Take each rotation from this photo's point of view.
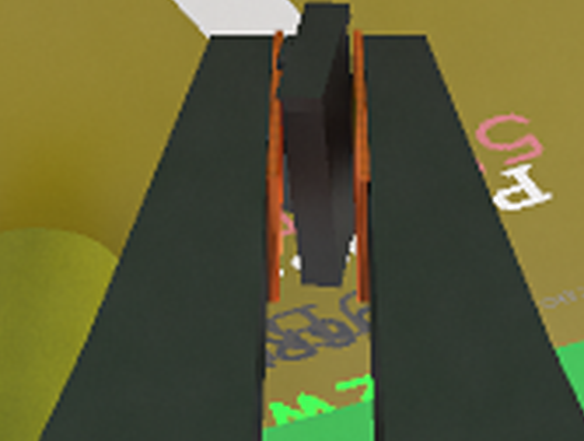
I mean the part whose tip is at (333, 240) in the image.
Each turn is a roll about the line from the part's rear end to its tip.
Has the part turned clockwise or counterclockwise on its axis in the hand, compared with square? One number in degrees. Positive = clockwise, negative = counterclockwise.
+11
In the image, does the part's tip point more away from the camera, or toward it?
away
